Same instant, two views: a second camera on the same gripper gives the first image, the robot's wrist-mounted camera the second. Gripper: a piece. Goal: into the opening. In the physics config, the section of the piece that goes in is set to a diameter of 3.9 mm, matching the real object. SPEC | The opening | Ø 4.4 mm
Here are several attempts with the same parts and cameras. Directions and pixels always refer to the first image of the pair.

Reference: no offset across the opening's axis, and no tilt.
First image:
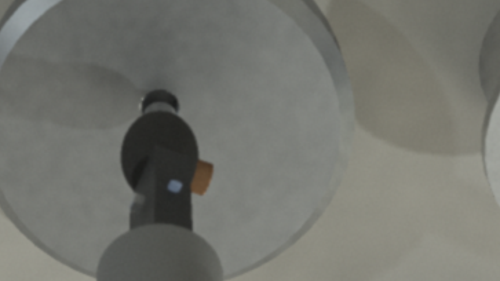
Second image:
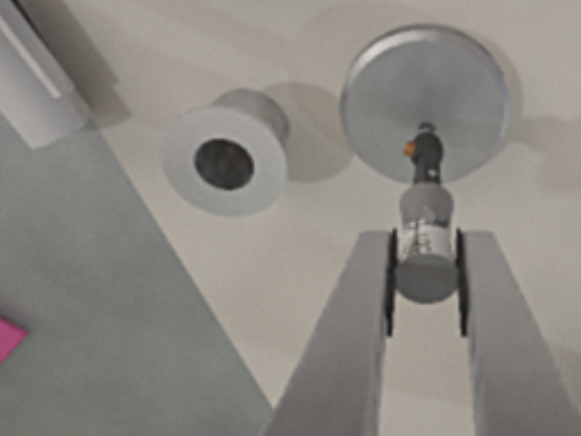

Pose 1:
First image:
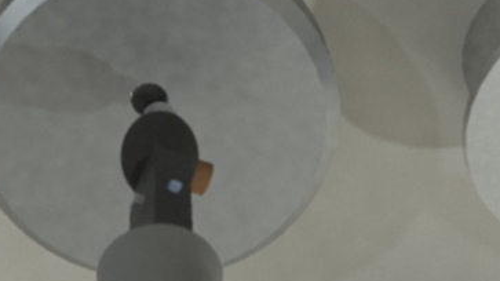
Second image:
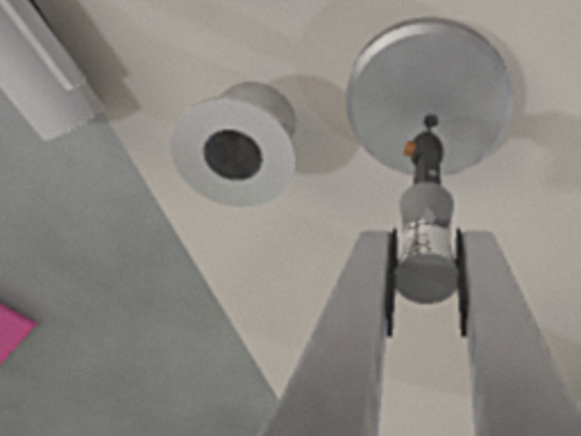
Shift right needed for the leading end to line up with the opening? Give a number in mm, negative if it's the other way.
-1

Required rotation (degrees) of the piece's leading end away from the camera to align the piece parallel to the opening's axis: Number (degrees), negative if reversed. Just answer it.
0
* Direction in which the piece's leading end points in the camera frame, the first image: [0.00, -0.45, 0.89]

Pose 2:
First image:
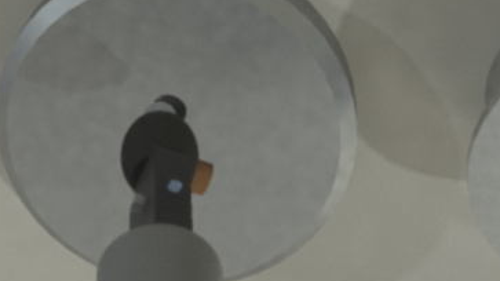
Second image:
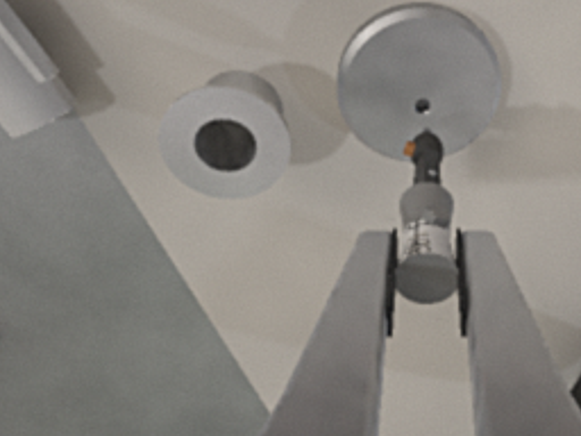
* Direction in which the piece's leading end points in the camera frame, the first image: [0.00, -0.45, 0.89]

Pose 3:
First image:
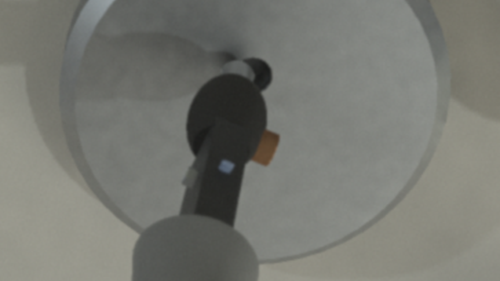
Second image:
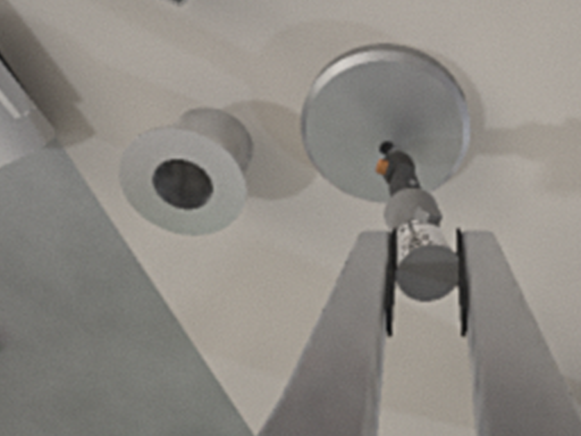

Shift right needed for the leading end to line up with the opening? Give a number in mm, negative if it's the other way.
2

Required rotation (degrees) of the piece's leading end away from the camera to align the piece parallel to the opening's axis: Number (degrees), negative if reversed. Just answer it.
5
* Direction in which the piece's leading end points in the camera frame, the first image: [0.16, -0.55, 0.82]

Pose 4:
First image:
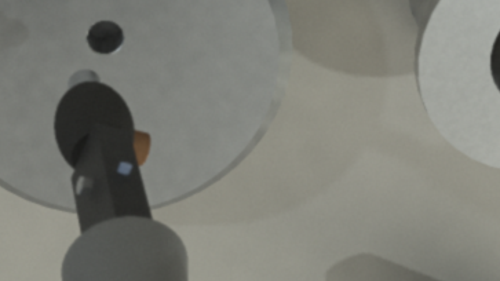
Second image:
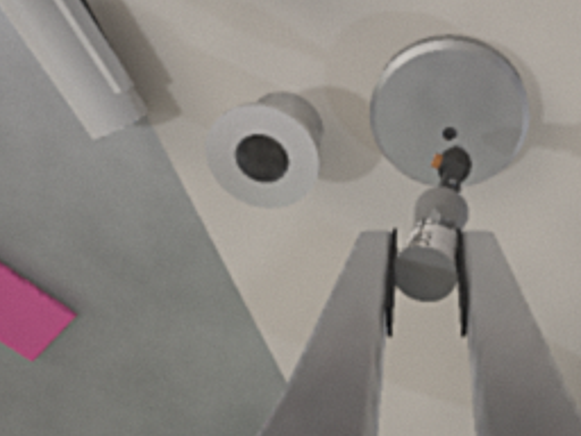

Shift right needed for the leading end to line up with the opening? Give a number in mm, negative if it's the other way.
3

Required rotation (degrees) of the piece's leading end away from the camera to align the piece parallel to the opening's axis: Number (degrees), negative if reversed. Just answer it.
3
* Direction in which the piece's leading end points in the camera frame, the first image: [-0.16, -0.53, 0.83]

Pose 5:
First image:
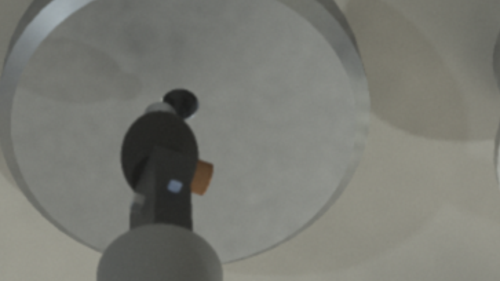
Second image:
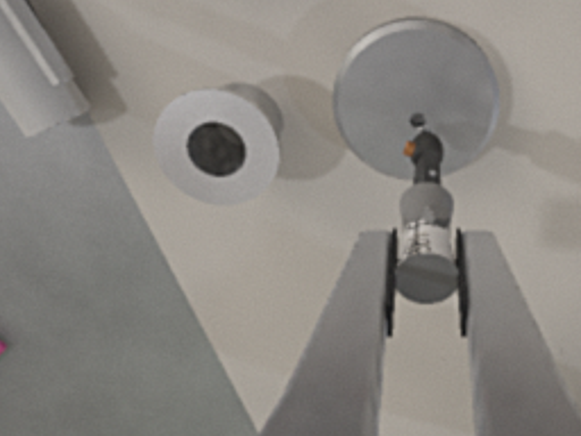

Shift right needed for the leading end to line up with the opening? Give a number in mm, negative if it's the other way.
2

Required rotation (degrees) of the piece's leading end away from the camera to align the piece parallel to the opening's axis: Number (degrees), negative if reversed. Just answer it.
-7
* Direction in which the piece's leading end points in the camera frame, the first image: [0.00, -0.45, 0.89]
